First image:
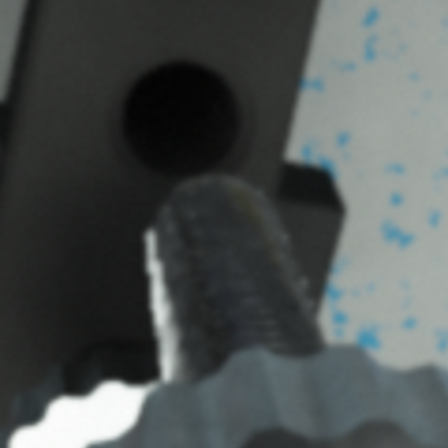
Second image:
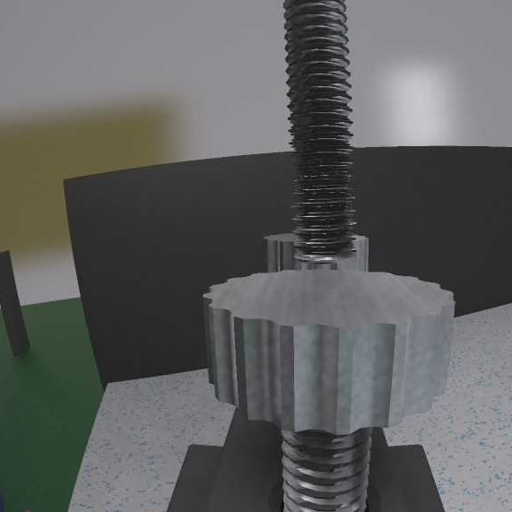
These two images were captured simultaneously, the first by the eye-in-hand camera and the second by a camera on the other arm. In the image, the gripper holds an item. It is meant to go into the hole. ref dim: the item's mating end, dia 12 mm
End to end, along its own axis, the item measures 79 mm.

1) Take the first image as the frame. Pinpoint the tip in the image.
(214, 236)
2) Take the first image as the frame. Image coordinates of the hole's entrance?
(182, 122)
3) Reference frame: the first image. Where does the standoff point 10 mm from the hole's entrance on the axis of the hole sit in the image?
(191, 142)
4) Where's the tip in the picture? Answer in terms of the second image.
(325, 258)
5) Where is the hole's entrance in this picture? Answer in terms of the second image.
(318, 397)
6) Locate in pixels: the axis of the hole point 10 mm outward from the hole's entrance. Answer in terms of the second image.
(319, 354)
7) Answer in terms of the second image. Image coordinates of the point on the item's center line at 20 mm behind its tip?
(321, 149)
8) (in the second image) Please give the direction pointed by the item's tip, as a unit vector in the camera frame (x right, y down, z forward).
[0.04, 0.98, 0.19]
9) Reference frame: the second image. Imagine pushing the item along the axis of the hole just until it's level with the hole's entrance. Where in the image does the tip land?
(323, 406)
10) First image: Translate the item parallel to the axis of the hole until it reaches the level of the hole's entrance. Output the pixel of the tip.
(182, 161)
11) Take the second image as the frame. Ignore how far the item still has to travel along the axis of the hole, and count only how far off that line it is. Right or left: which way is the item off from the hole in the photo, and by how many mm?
Right, 1.1 mm
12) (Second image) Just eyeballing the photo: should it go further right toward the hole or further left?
It should go further left.
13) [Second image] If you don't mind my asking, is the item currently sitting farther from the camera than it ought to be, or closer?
closer
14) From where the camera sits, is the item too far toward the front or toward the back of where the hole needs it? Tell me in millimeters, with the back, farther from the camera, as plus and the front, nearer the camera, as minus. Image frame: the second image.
-4.1 mm
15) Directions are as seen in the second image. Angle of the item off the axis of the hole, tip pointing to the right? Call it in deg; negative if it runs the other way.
2
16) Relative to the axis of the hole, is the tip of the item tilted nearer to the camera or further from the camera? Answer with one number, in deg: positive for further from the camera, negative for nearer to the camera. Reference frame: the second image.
1
